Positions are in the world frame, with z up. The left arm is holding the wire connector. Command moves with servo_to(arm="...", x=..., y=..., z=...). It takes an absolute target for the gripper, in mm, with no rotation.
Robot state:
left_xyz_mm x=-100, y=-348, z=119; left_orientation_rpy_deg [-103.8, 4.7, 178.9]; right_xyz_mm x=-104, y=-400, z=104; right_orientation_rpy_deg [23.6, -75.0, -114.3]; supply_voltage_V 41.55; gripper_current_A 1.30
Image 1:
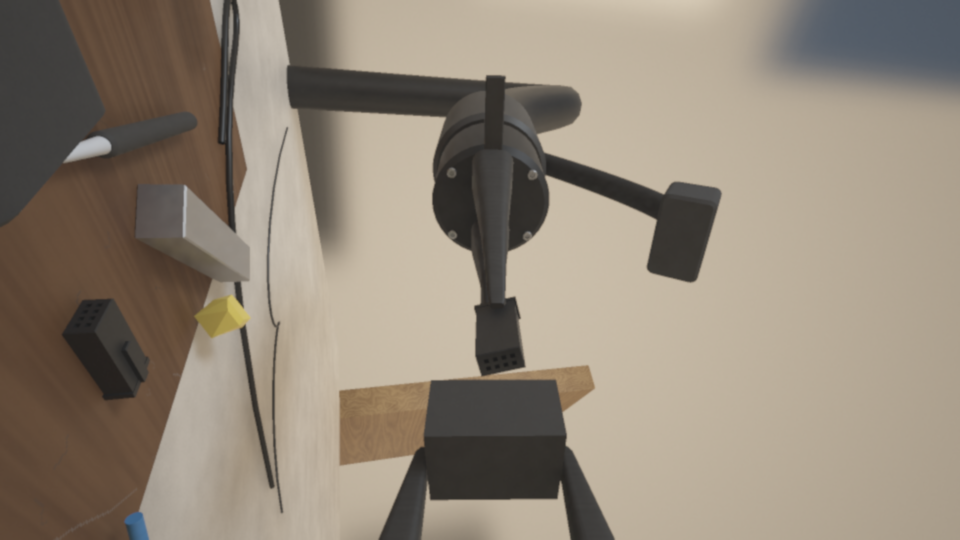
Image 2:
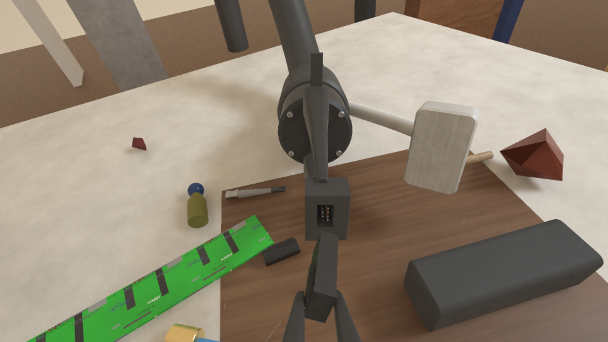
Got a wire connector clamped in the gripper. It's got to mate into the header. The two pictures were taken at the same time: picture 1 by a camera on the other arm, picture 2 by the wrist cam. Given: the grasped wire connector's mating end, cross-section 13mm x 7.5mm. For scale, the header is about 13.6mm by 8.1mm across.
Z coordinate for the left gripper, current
119 mm

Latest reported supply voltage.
41.55 V
